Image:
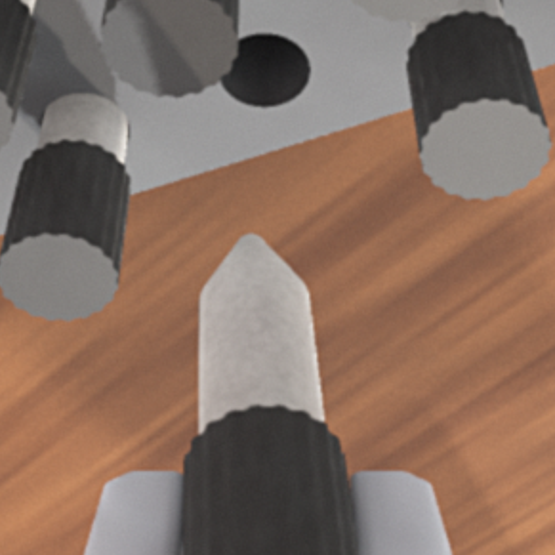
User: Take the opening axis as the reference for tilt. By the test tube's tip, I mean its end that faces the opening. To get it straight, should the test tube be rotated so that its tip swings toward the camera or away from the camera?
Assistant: Toward the camera
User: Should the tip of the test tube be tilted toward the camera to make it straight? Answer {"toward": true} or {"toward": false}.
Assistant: {"toward": true}
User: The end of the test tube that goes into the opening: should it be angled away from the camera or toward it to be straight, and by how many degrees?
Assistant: Toward the camera, 7.8°
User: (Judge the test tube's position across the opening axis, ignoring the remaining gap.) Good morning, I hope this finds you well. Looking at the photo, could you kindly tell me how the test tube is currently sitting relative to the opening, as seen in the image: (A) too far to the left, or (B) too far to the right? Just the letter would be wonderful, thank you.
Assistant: A
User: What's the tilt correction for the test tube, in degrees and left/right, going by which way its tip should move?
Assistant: 2.8° right
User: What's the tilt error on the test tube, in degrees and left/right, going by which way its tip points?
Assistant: 2.8° left
